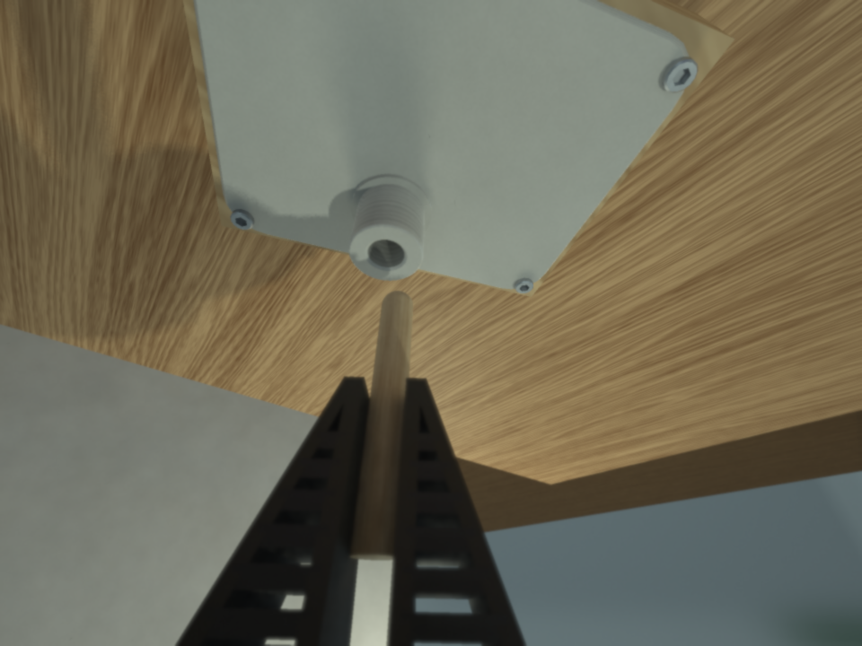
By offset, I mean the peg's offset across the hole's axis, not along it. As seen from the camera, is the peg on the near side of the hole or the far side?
far
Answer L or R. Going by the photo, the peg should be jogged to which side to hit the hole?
L
